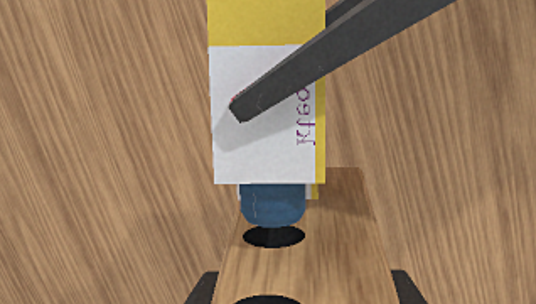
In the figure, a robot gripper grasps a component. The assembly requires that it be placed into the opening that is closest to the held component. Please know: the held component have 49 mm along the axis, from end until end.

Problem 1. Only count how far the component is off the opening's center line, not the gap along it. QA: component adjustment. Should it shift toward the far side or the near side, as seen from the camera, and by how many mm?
Far side, 8 mm
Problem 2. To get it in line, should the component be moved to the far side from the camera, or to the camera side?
To the far side from the camera, 8 mm.
